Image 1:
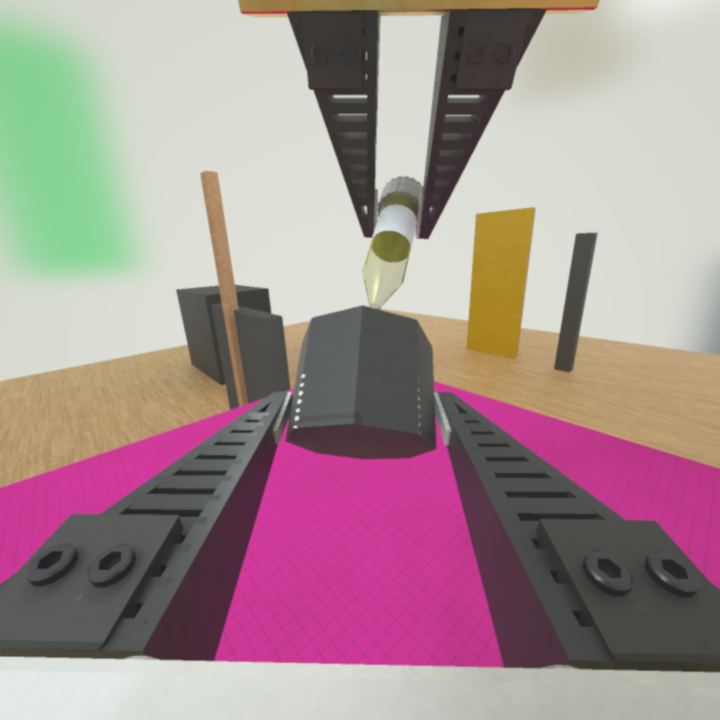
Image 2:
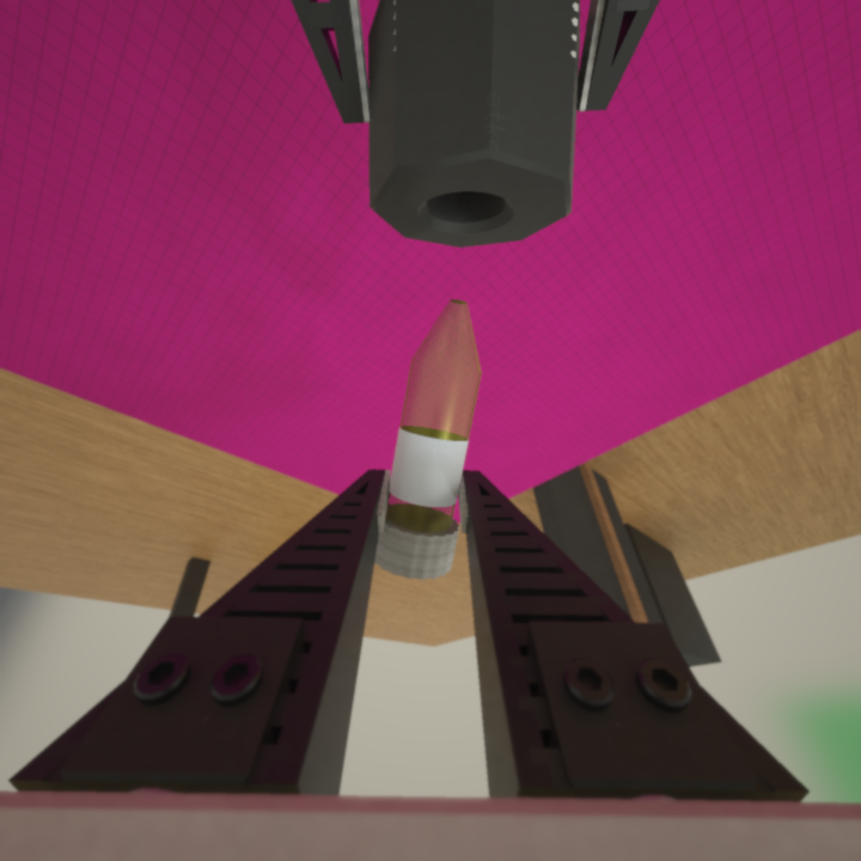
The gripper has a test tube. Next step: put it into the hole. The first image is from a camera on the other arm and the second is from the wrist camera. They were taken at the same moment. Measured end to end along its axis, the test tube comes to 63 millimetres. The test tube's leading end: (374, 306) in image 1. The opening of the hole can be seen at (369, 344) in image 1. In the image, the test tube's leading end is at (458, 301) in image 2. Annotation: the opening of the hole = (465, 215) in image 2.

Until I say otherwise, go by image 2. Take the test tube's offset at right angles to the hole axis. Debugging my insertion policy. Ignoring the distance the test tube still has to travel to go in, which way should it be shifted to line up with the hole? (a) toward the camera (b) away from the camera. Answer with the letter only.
a
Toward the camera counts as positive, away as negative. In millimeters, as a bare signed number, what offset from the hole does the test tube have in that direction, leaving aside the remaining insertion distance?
-2.7
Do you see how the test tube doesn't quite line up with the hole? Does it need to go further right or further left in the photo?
It needs to go further right.
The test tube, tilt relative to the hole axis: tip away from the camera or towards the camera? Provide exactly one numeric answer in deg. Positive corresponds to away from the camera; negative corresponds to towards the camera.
-0.3
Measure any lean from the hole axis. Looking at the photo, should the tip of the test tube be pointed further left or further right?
It should be pointed further left.
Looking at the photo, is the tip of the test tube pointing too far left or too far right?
It's pointing too far right.
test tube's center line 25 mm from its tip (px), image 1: (387, 258)
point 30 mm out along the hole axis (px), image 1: (373, 275)
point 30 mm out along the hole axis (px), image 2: (462, 354)
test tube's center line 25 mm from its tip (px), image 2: (438, 407)
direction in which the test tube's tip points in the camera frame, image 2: [0.18, -0.98, -0.13]
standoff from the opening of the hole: 17.8 mm
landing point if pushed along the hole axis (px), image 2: (460, 220)
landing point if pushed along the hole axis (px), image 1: (372, 348)
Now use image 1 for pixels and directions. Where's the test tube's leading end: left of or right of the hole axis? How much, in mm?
1.0 mm right
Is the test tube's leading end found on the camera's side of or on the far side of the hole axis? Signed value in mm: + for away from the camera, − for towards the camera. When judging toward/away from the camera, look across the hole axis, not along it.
2.8
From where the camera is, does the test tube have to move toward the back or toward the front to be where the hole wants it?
front
